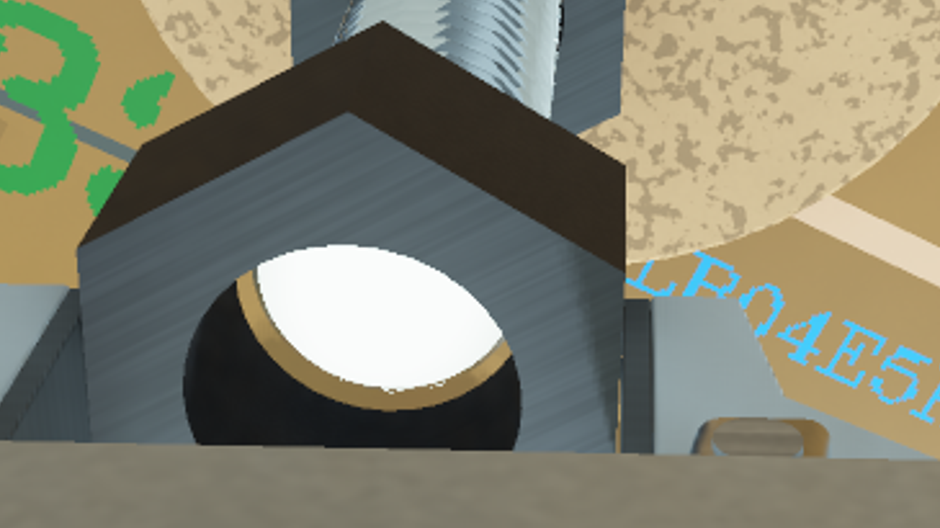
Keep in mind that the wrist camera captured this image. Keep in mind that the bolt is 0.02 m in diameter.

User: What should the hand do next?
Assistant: It's lined up and straight, so push it straight on.
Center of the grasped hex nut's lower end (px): [384, 279]
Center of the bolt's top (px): [388, 272]
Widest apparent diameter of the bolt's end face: 264 px
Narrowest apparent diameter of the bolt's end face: 235 px
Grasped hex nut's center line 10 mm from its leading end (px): [366, 346]
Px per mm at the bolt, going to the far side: 13.1
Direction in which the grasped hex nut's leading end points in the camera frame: [0.03, -0.43, 0.90]
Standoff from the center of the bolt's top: 1.1 mm
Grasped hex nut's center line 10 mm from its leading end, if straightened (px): [366, 346]
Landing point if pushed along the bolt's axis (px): [386, 272]
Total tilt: 0.0°
